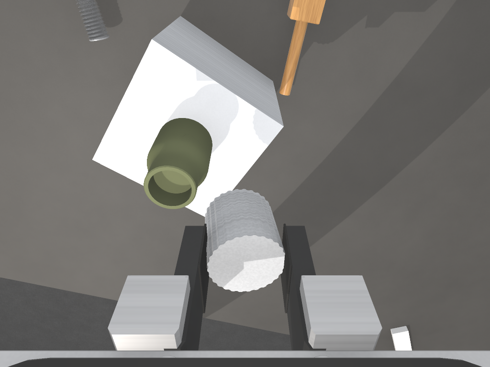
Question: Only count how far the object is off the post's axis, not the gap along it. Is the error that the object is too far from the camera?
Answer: Yes

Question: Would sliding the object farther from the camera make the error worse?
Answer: Yes

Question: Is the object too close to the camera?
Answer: No.

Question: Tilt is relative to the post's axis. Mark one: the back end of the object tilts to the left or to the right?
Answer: right

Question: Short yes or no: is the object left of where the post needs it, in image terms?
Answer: No

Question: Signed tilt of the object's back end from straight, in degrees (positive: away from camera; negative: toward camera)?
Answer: -2°
